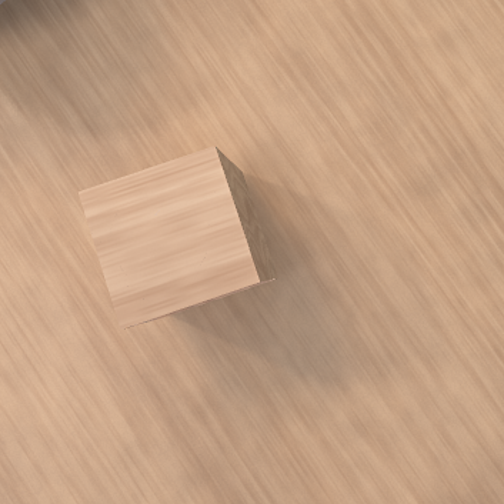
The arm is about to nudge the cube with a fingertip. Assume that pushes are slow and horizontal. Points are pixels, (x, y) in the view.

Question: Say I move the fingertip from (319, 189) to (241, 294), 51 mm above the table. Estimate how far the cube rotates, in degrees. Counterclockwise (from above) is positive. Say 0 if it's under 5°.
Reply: -30
